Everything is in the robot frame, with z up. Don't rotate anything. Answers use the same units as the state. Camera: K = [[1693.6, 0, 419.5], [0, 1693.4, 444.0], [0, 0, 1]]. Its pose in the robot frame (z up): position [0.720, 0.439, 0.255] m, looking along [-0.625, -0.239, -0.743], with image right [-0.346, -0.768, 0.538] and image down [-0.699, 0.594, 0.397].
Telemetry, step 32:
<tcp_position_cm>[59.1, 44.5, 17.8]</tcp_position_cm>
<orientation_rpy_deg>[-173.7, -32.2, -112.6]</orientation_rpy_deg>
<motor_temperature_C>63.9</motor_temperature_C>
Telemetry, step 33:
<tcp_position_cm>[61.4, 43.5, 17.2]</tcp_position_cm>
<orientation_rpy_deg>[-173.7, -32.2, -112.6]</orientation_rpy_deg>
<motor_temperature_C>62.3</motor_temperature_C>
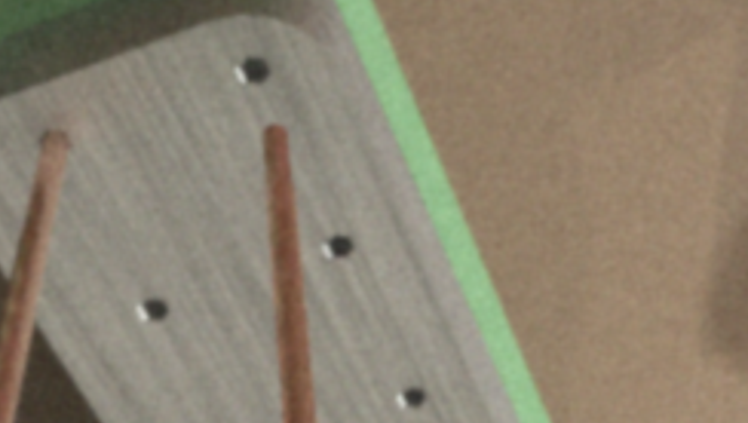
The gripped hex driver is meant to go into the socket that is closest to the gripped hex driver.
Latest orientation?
[-173.7, -32.2, -112.6]
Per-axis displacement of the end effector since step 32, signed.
[2.3, -1.0, -0.6]
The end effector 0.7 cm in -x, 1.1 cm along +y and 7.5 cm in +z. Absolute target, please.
[60.7, 44.6, 24.7]
